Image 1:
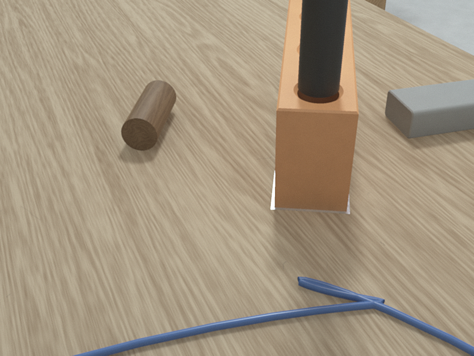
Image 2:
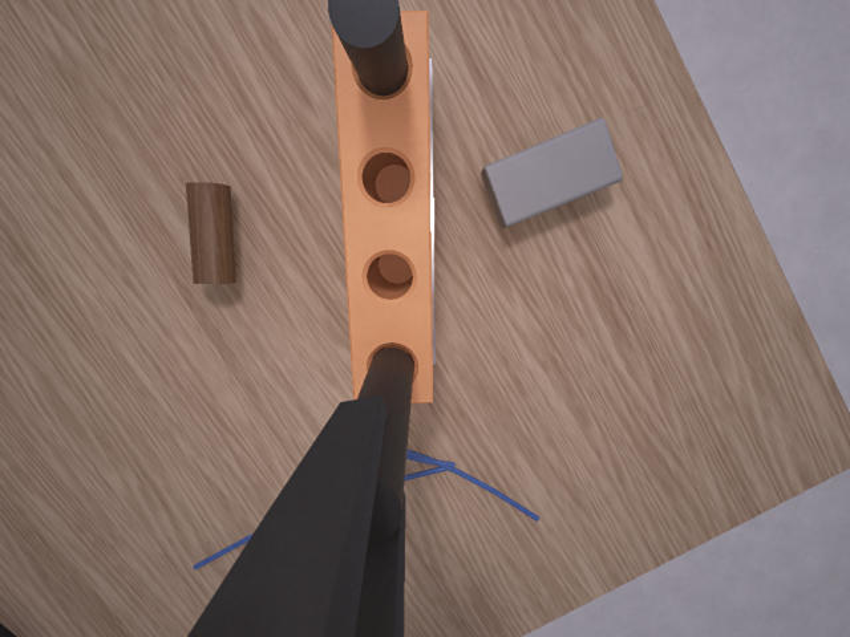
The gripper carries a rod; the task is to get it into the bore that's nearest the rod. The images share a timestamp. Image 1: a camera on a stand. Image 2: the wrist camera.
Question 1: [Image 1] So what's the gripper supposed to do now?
It's lined up and straight, so guide it straight in.
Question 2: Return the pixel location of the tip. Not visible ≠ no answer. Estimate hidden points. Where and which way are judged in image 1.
(318, 86)
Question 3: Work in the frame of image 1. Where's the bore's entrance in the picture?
(318, 90)
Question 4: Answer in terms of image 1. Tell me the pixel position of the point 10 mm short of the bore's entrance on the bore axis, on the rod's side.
(319, 72)
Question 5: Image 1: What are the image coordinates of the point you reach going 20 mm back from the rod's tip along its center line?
(321, 50)
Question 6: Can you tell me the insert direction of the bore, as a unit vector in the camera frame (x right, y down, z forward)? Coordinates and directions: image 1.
[0.02, 0.78, 0.63]
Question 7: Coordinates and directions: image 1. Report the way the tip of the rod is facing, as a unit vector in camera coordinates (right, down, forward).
[0.02, 0.78, 0.63]
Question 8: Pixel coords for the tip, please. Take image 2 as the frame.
(392, 368)
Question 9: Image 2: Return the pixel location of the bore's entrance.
(392, 367)
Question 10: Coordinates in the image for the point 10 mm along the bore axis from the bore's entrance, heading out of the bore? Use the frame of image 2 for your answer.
(390, 374)
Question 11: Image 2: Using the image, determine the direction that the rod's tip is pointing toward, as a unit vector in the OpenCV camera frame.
[0.00, -0.24, 0.97]
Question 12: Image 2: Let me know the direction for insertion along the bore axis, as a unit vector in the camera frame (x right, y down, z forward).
[0.00, -0.25, 0.97]
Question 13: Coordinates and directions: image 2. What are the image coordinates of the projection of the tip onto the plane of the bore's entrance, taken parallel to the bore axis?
(392, 367)
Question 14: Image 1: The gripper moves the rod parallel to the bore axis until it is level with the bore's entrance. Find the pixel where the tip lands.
(318, 90)
